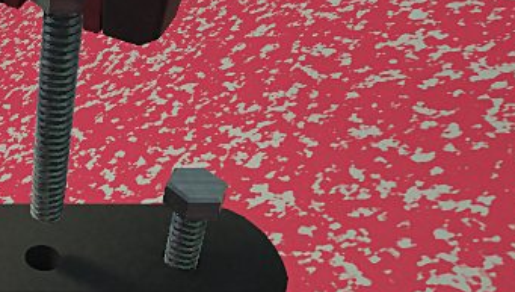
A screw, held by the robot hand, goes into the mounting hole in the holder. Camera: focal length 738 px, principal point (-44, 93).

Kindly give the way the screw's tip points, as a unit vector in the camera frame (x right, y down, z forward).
[0.02, 0.79, 0.61]
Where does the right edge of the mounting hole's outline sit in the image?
(61, 259)
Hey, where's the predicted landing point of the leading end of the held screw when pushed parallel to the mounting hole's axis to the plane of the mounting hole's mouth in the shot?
(42, 257)
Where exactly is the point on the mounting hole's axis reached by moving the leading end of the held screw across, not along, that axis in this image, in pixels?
(46, 213)
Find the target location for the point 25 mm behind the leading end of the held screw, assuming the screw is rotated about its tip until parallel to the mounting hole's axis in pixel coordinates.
(62, 20)
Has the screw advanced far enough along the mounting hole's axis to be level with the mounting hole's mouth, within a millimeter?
No
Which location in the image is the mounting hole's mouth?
(42, 257)
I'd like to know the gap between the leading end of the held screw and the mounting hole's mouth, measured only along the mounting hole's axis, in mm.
7.1 mm
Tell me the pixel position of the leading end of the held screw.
(46, 213)
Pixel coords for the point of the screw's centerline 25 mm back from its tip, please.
(61, 33)
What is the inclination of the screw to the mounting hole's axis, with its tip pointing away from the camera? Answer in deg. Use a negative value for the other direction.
6
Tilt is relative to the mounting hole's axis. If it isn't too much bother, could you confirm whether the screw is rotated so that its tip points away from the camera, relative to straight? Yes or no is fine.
Yes
